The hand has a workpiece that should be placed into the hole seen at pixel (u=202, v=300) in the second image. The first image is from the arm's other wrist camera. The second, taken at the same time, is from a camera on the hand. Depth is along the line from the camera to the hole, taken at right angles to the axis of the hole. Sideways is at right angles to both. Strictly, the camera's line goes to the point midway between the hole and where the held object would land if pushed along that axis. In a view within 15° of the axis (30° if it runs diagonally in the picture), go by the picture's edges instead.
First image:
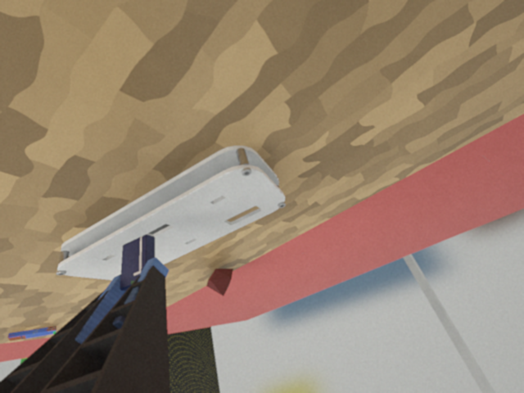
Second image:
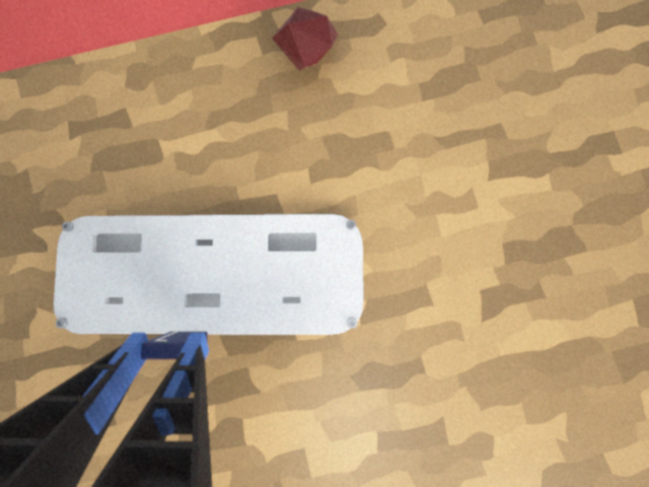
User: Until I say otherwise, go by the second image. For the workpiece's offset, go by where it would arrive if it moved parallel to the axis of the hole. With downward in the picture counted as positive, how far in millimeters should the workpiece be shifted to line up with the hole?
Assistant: -14.1 mm

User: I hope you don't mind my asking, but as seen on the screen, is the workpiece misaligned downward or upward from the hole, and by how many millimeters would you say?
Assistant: Downward, 14.1 mm

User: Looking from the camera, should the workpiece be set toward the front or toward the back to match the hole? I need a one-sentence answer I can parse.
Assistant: It should be set toward the front.

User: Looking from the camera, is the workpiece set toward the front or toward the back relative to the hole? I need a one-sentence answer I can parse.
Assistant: It is set toward the back.

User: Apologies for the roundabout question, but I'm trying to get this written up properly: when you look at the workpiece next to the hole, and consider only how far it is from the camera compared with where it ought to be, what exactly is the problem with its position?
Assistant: It's too far from the camera

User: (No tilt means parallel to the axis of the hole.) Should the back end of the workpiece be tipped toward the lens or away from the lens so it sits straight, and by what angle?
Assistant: Away from the lens, 3°

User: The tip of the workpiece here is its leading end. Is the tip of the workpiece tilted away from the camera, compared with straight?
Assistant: Yes

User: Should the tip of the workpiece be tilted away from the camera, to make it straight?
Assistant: No
